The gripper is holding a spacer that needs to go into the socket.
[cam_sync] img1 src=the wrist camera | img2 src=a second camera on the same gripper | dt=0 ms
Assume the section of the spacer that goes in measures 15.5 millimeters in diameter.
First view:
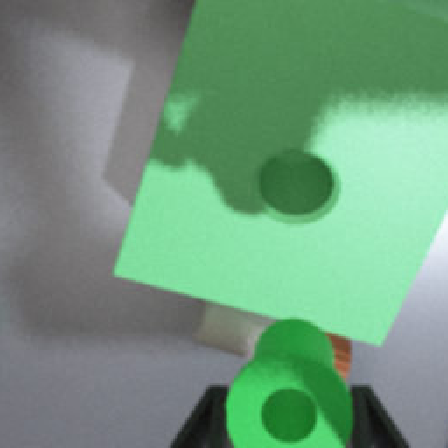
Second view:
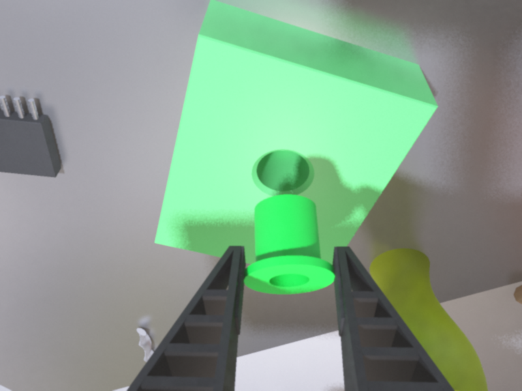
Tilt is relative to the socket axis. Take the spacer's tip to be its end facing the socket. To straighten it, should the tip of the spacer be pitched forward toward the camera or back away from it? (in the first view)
The tip should be pitched forward toward the camera.

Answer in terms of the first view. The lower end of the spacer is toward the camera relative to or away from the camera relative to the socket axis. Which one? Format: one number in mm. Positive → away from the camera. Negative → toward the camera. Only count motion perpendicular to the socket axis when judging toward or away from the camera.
16
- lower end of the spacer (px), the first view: (293, 357)
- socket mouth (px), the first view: (296, 187)
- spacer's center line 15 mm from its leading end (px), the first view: (290, 402)
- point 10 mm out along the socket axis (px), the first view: (297, 213)
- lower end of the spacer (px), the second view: (285, 209)
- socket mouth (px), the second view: (282, 174)
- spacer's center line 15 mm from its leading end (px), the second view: (288, 266)
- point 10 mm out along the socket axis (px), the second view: (282, 194)
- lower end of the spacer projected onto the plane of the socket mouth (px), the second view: (285, 133)
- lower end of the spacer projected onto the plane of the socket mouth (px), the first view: (292, 245)

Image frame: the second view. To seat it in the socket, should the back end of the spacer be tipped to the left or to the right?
left
